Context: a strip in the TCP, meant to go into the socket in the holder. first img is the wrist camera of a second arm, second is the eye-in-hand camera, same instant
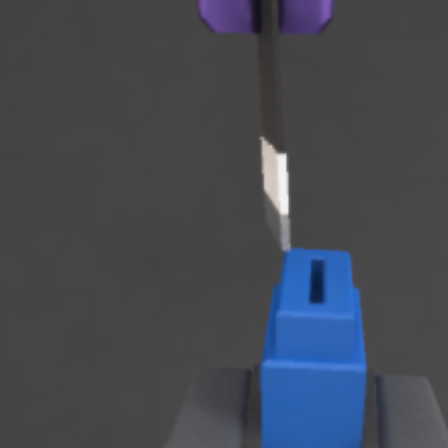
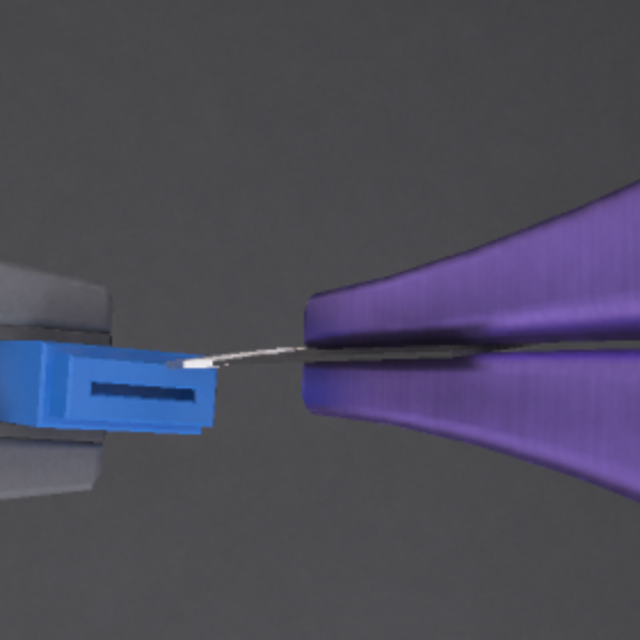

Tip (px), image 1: [277, 235]
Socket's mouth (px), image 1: [316, 278]
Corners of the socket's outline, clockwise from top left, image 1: [311, 256], [323, 257], [323, 303], [308, 302]
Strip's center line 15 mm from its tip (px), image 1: [270, 95]
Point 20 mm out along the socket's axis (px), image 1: [322, 80]
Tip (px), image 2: [212, 359]
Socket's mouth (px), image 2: [146, 391]
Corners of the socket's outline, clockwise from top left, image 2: [92, 381], [197, 389], [196, 400], [91, 394]
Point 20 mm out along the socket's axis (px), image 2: [234, 399]
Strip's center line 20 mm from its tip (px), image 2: [314, 354]
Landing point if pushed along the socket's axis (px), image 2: [204, 358]
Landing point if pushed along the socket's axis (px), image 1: [277, 252]
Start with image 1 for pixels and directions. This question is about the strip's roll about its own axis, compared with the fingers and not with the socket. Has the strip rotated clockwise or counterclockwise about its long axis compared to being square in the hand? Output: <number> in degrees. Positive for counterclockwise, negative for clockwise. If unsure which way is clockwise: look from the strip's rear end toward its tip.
10
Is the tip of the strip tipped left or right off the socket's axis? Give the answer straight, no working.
Right
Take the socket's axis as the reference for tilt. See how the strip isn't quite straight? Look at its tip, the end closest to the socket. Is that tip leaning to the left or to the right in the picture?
Right
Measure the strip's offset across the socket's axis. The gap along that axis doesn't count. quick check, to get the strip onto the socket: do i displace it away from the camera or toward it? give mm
toward the camera, 9.1 mm
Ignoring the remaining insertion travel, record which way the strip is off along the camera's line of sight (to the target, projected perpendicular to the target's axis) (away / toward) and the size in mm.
Away, 9.1 mm
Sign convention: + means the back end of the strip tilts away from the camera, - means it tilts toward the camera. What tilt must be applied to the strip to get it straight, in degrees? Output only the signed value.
-3
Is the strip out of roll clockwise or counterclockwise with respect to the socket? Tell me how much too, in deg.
10° counterclockwise
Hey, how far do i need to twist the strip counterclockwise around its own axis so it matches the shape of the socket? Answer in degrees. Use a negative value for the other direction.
-10
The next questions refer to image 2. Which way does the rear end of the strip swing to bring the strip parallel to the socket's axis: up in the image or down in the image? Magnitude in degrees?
3° down
